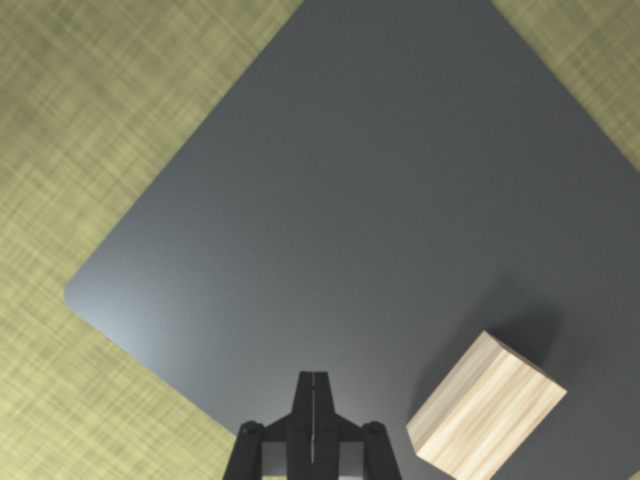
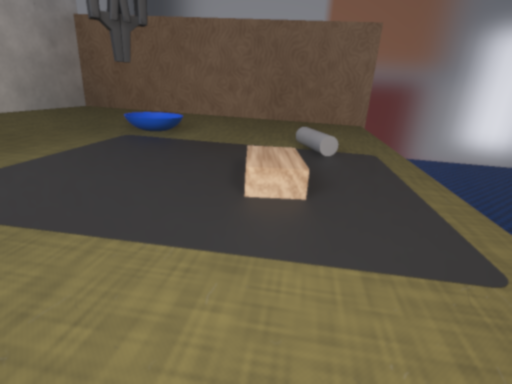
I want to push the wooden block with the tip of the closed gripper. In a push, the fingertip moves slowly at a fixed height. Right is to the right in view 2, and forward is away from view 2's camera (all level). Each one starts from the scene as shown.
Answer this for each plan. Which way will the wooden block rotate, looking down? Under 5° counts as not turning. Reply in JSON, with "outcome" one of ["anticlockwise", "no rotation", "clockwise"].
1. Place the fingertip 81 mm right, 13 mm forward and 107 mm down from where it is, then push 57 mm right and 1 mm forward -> {"outcome": "clockwise"}
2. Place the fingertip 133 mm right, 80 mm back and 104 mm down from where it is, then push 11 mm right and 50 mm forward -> {"outcome": "no rotation"}
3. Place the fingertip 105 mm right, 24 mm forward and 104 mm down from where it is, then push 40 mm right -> {"outcome": "clockwise"}
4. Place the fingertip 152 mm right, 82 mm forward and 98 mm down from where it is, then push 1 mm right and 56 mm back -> {"outcome": "no rotation"}
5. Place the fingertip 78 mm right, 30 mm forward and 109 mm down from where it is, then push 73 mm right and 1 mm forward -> {"outcome": "clockwise"}
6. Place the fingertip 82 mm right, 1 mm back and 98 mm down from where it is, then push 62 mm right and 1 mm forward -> {"outcome": "no rotation"}
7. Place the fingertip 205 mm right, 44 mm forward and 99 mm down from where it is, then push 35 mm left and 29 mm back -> {"outcome": "anticlockwise"}
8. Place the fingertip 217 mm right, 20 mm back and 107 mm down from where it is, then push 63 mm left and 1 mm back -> {"outcome": "clockwise"}
